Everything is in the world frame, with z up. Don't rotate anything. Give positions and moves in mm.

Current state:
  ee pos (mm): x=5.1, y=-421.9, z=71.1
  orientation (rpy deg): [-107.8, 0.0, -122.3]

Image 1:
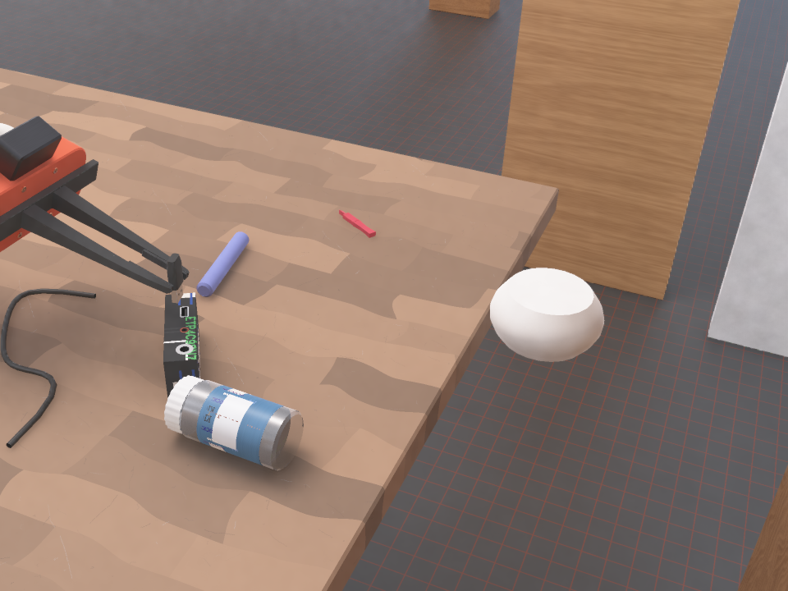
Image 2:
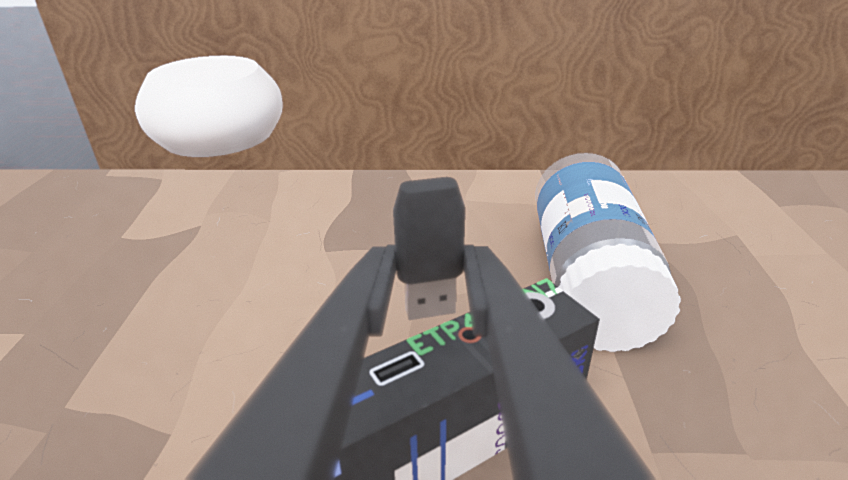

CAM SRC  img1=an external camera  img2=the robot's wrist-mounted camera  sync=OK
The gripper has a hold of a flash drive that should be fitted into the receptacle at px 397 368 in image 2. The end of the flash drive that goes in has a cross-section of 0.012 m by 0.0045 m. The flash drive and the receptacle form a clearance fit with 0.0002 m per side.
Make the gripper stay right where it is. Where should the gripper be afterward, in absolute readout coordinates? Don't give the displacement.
x=5.1, y=-421.9, z=71.1
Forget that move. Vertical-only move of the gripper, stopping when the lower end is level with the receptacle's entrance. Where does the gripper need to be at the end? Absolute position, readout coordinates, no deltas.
x=5.1, y=-421.9, z=53.0
